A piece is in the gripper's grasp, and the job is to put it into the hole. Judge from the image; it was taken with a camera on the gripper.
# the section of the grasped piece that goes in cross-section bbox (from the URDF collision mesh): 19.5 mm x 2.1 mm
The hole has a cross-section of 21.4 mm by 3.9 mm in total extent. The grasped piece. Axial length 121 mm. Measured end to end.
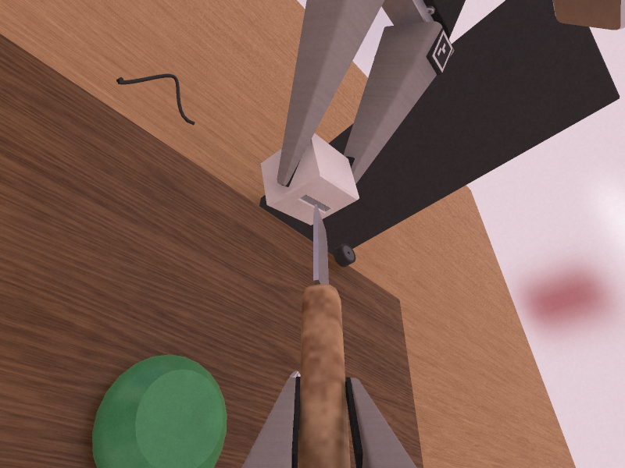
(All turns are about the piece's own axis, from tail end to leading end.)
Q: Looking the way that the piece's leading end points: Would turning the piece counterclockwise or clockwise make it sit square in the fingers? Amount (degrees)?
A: clockwise, 15°
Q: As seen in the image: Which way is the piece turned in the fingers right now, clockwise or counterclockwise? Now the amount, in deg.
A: counterclockwise, 15°
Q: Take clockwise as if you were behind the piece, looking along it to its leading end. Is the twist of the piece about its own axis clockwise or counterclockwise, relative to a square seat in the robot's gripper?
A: counterclockwise
